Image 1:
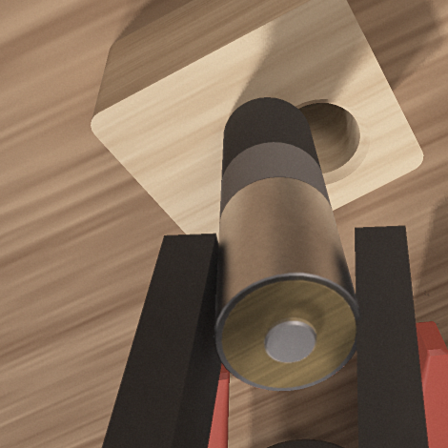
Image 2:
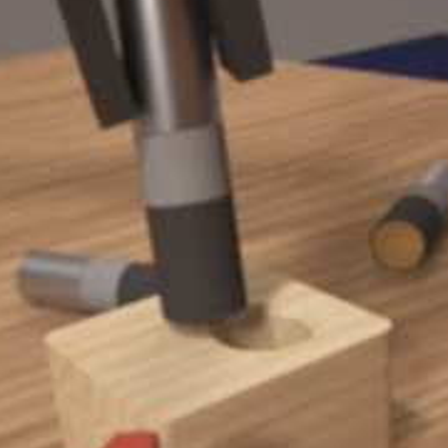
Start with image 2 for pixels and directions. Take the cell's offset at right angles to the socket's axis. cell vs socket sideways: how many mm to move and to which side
12.1 mm, right
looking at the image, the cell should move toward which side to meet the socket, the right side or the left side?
the right side
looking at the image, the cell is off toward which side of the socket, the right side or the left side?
the left side
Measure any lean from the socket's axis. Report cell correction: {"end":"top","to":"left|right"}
{"end":"top","to":"right"}
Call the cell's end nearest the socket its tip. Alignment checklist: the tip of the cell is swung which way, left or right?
right
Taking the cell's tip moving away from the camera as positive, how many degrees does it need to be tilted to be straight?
9.4°
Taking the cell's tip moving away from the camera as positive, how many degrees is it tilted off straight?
-9.4°
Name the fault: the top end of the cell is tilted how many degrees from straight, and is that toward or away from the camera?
9.4 degrees away from the camera
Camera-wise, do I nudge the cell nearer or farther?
nearer
